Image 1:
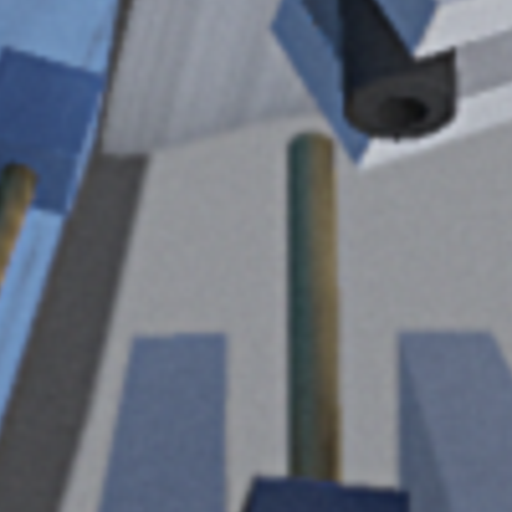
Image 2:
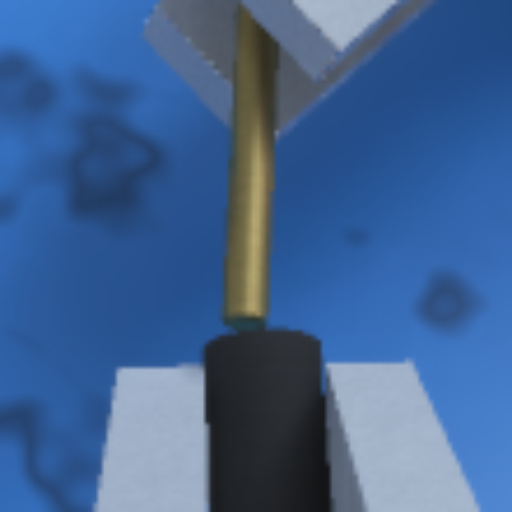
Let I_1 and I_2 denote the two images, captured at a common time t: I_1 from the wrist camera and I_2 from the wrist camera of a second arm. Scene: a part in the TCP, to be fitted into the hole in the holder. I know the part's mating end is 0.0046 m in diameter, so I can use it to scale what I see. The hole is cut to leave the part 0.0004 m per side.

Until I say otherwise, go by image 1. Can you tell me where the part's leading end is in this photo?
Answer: x=311, y=143

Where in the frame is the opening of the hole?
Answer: x=401, y=112

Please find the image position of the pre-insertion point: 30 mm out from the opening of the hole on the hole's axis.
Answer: x=416, y=396

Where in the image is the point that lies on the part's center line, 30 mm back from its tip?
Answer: x=314, y=419

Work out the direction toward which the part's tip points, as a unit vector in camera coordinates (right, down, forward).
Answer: [-0.02, -0.77, 0.64]

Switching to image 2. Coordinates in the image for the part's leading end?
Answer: x=244, y=325

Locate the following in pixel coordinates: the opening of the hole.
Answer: x=261, y=343

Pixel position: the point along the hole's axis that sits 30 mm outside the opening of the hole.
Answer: x=245, y=48

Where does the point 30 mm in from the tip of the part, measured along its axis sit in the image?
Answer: x=256, y=49

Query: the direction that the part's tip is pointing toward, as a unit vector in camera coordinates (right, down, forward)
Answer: [-0.03, 0.93, -0.37]

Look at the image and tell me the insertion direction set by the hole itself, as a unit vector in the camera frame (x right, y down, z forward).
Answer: [0.06, 0.94, -0.33]

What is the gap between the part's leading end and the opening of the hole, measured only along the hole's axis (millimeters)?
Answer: 4.2 mm

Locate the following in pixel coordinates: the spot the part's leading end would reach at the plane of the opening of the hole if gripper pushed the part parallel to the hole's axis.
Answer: x=247, y=366

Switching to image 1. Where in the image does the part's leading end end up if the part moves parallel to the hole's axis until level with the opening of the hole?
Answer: x=310, y=106

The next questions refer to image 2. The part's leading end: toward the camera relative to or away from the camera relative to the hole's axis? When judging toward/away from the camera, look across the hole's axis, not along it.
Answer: away

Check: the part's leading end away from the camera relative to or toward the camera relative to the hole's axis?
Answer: away

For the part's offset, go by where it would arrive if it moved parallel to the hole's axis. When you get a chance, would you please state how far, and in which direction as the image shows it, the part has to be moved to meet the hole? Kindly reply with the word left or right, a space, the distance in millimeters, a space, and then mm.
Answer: right 1.5 mm

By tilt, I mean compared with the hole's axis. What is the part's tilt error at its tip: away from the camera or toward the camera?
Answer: The tip is off by 2° toward the camera.

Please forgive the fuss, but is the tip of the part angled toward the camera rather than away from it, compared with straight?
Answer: Yes
